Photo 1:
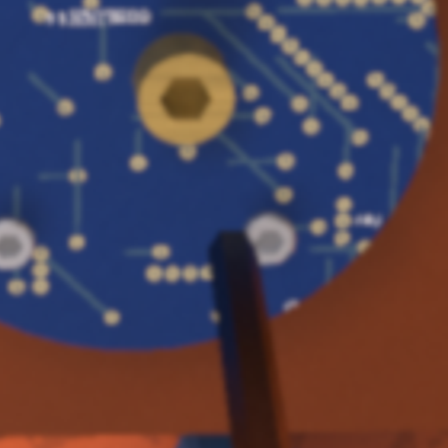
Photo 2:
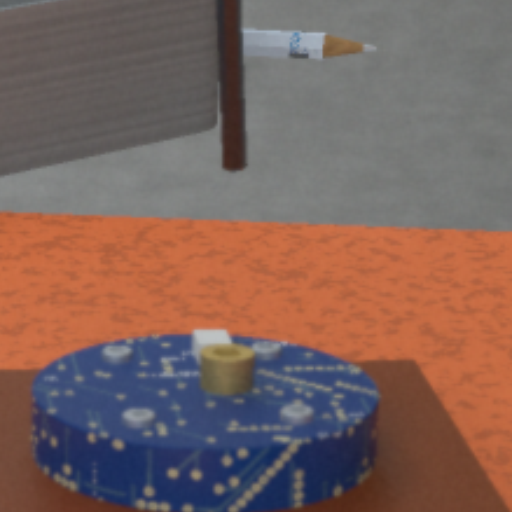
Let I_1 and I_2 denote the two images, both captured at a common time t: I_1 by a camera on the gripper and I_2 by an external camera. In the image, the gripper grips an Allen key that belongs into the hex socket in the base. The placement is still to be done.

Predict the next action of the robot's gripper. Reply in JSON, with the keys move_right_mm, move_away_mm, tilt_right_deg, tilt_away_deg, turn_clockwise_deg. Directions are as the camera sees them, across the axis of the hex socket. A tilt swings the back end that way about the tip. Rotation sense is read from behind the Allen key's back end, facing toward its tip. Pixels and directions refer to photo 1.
{"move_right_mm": -0.2, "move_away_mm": -0.7, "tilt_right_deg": 3, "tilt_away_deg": 1, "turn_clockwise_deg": 0}
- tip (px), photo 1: (232, 248)
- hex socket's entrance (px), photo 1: (186, 99)
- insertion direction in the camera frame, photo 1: [-0.01, -0.38, 0.92]
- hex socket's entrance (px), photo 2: (227, 352)
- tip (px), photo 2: (234, 168)
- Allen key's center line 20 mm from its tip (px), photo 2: (230, 41)
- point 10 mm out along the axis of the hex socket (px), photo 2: (228, 291)
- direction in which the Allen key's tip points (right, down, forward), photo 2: [0.08, 0.94, 0.32]
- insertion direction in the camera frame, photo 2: [0.02, 0.95, 0.32]
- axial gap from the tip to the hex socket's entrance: 29.8 mm
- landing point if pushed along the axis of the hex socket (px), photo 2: (230, 353)
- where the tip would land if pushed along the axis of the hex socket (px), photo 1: (190, 105)
